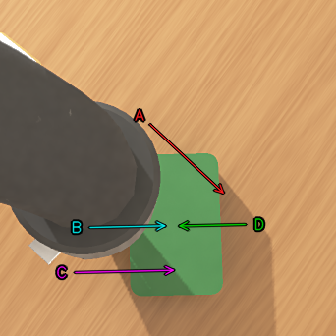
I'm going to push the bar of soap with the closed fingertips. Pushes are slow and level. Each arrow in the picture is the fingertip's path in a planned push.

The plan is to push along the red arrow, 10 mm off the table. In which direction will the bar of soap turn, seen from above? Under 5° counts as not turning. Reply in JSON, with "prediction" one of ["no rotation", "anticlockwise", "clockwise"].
{"prediction": "clockwise"}
